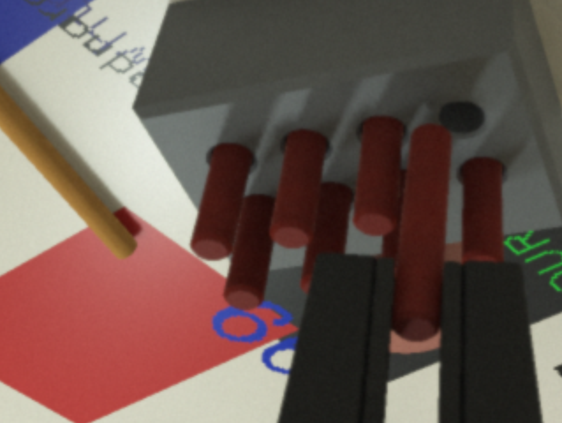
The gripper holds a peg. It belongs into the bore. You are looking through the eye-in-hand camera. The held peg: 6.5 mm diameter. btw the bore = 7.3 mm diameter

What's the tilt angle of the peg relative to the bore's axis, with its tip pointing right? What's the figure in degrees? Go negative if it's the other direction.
2
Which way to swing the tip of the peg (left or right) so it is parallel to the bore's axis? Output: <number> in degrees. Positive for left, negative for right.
2
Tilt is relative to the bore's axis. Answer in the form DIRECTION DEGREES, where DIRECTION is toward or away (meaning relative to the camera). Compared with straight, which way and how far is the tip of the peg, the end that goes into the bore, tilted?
away 2
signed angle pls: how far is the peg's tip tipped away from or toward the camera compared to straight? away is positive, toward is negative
+2°
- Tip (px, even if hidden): [431, 135]
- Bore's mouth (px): [461, 120]
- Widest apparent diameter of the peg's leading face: 33 px
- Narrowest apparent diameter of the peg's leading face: 23 px
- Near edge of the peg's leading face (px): [431, 123]
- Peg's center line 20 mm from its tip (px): [422, 239]
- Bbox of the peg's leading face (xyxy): [415, 123, 448, 147]
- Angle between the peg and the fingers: 2°
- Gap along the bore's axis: 3 mm
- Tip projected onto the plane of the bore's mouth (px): [432, 119]
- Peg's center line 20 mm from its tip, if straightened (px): [426, 241]
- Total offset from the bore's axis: 5 mm
